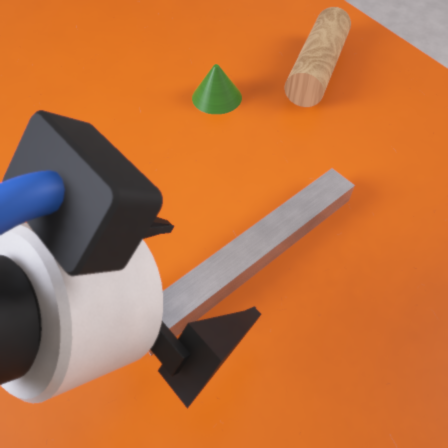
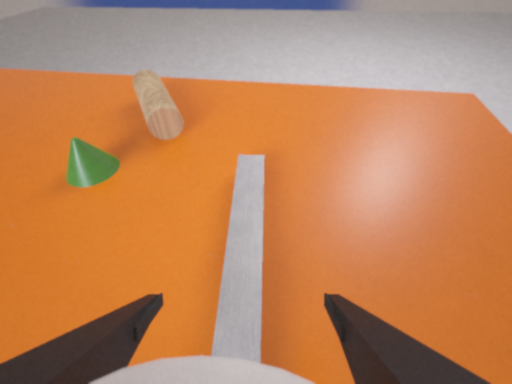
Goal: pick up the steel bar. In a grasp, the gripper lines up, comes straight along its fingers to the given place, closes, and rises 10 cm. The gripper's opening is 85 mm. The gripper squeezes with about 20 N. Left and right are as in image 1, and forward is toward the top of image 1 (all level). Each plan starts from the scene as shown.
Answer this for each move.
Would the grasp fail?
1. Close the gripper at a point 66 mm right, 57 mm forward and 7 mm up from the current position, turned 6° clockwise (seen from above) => Yes
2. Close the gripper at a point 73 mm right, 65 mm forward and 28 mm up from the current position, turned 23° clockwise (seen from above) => Yes
